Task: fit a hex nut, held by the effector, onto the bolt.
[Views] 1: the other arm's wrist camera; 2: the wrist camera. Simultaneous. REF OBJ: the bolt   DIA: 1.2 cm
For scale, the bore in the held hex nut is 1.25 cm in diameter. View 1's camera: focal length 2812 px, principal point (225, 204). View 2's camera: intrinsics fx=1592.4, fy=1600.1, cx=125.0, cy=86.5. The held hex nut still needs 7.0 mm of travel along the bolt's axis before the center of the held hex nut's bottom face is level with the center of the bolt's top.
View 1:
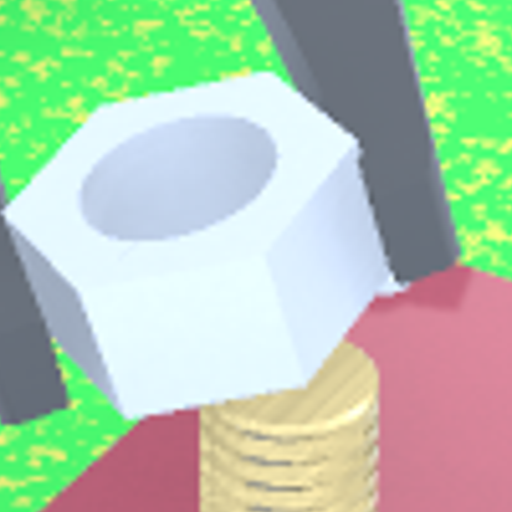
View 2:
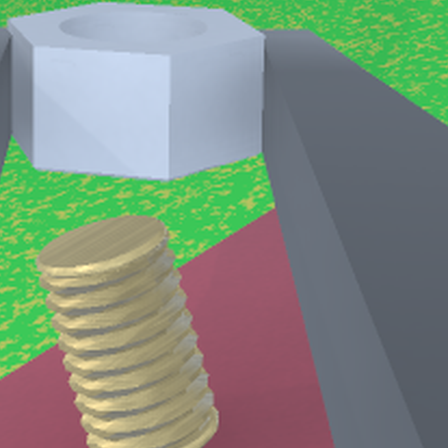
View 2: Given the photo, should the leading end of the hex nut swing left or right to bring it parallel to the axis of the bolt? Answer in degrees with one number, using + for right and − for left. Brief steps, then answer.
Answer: Leading end at (132, 144)
10 mm back along its center line: (133, 28)
If it were straight, that would be at (101, 32)
The difference has a component of 31.6 px right
At about 11.98 px/mm, that's 31.6 / 11.98 = 2.6 mm
Its upper end leans asin(2.6 / 10) = 15° that way, so its leading end points left
Answer: +15
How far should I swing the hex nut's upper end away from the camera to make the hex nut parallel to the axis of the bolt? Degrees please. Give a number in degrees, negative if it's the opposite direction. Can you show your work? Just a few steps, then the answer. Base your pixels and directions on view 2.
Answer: If it were straight, the hex nut would be seen about 75° from end-on
It's seen about 74° from end-on
Its upper end leans 75 - 74 = 1° toward the camera, so its leading end points away from the camera
Answer: +1
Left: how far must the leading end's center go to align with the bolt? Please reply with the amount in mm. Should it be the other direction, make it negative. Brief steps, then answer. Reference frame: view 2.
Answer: Leading end at (132, 144), bolt at (99, 240)
Gap along the axis ≈ 7.0 mm
Pushed straight on, it lands at (153, 221)
Its miss has a component of 57.5 px right
Scale that way ≈ 11.69 px/mm
Offset = 57.5 / 11.69 = 4.9 mm
Answer: +4.9
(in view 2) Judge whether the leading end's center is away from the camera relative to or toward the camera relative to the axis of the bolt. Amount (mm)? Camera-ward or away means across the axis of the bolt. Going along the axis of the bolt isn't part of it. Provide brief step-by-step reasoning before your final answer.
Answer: View 2: leading end at (132, 144), bolt at (99, 240)
View 1: leading end at (221, 306), bolt at (289, 375)
Let g be the gap along the axis, d the offset away from view 2's camera, and s the offset to the right in view 2
s ≈ 4.9 mm
In view 2 it looks 7.0 mm out along the axis: 0.95 g + 0.31 d - 0.01 s = 7.0
In view 1 it looks 4.2 mm out along the axis: 0.82 g - 0.54 d - 0.2 s = 4.2
Solving: g = 7.1 mm, d = 1.1 mm
Answer: Away, 1.1 mm
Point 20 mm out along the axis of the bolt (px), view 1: (293, 105)
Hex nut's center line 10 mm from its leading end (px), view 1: (178, 179)
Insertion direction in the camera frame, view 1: [0.00, 0.85, 0.53]
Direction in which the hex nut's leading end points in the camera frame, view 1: [0.26, 0.79, 0.56]
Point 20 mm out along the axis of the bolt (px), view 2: (35, 17)
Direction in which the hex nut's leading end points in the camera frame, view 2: [-0.01, 0.97, 0.24]
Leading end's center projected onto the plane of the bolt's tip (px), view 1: (222, 398)
